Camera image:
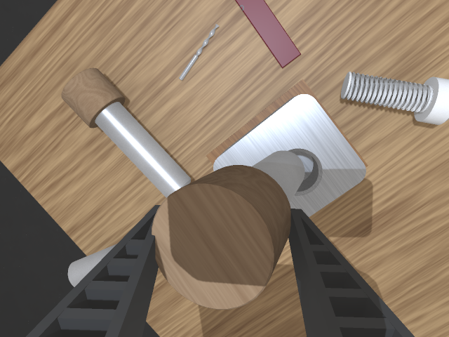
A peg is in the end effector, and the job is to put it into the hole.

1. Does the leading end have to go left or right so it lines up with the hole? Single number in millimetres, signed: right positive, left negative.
+8.5

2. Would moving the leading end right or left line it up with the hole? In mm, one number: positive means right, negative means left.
+8.5

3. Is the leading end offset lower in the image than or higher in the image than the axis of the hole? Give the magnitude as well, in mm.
Higher, 1.6 mm

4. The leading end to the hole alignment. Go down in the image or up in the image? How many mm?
Down, 1.6 mm

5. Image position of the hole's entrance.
(297, 172)

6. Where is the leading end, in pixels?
(283, 170)

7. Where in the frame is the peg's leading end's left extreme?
(266, 169)

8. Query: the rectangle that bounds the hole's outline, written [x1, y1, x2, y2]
[276, 151, 319, 192]

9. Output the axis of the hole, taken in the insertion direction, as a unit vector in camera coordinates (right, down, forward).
[0.13, -0.19, 0.97]

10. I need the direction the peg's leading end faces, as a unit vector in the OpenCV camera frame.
[0.35, -0.18, 0.92]

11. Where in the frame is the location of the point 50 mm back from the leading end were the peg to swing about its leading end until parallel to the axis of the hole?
(289, 192)

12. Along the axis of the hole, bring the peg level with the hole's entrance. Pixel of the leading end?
(283, 169)
